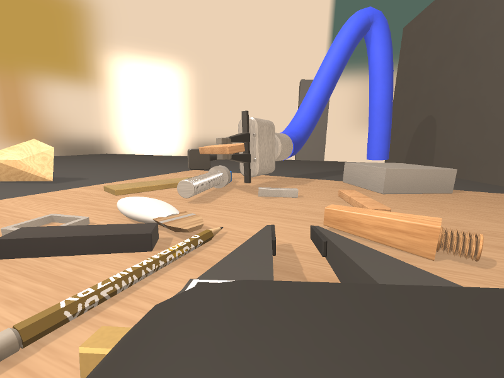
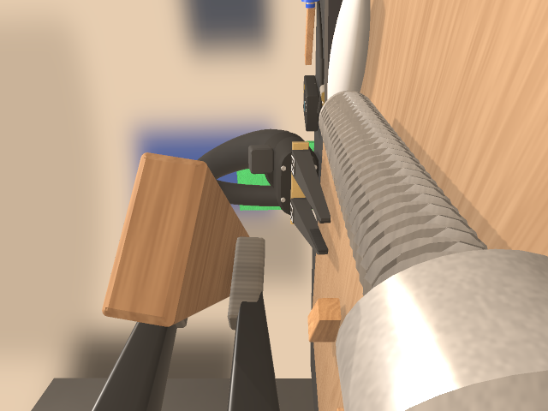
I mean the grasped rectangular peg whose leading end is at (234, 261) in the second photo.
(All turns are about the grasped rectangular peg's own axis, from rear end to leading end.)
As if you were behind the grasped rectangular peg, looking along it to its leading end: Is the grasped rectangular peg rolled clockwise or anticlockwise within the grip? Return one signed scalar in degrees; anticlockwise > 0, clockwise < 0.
-7
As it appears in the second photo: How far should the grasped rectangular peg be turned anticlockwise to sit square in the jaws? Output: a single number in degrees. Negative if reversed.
7
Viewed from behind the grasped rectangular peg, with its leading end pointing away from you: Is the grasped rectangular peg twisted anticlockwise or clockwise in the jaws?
Clockwise
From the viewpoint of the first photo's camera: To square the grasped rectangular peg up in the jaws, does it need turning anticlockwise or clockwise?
Clockwise
